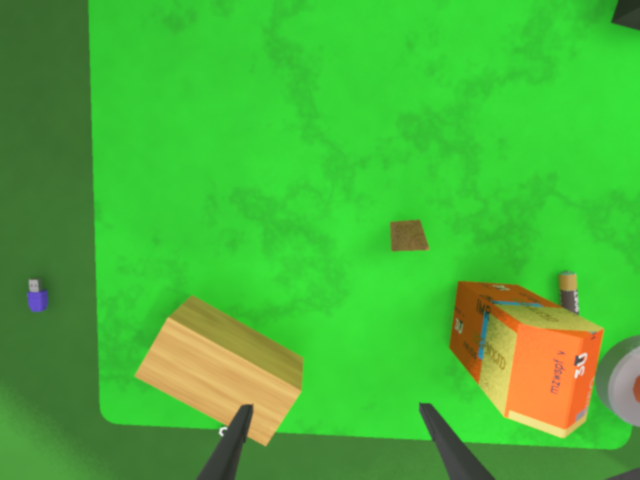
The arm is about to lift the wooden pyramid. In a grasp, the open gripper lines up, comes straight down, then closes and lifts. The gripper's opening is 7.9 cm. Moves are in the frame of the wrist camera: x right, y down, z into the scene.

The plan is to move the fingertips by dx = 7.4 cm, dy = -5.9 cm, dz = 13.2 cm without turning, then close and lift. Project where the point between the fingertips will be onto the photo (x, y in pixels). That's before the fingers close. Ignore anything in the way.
(418, 265)

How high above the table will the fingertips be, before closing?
4.5 cm

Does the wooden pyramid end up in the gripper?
No

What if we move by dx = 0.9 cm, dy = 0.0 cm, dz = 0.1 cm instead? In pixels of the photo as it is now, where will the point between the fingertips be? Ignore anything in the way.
(354, 405)

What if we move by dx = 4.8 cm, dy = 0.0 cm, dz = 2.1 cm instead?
(424, 389)

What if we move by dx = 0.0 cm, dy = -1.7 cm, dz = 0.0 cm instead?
(336, 371)

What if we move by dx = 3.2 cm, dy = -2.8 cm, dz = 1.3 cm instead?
(398, 341)

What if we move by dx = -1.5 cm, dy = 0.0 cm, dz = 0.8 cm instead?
(305, 399)

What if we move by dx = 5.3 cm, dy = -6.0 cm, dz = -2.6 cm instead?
(469, 287)

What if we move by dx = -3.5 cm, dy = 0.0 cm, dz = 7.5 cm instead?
(280, 357)
